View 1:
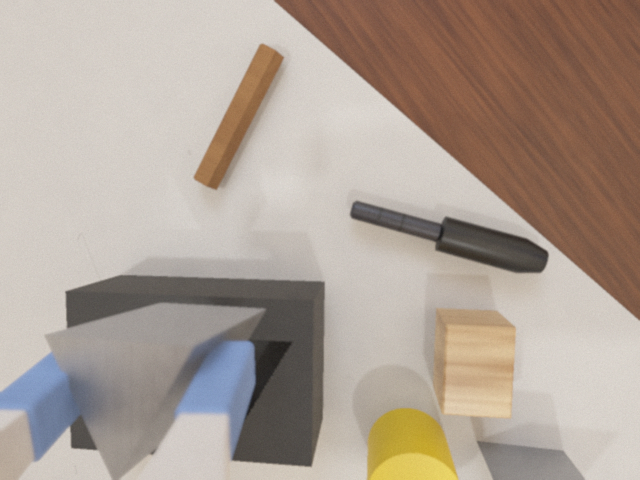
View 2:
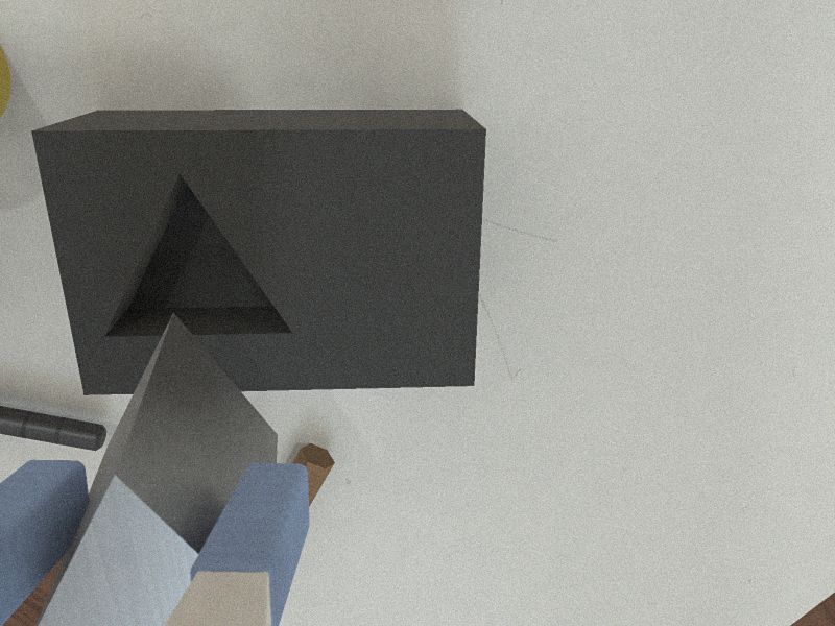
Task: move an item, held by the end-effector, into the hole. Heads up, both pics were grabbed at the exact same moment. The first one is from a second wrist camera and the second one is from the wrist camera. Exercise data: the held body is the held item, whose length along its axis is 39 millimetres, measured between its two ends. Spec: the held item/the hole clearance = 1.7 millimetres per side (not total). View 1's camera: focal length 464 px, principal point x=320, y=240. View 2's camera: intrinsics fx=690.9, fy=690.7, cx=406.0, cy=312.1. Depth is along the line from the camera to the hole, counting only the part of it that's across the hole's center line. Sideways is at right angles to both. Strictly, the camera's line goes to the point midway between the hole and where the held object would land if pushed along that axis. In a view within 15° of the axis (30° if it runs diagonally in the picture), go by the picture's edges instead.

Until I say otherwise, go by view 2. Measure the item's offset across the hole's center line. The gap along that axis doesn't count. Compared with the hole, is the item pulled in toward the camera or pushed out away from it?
Pushed out

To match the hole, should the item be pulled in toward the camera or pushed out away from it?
Pulled in

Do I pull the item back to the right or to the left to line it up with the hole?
left

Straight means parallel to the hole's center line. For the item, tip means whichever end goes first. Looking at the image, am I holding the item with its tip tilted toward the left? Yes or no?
Yes
